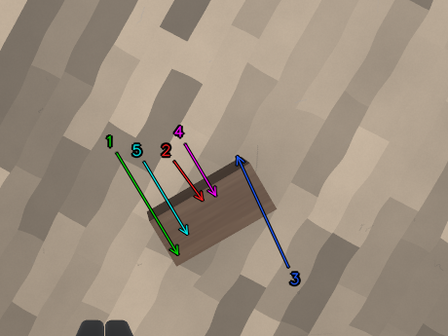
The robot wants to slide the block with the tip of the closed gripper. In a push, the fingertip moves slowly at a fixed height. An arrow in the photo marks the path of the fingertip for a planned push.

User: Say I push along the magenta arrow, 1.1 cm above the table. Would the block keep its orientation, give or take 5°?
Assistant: No.
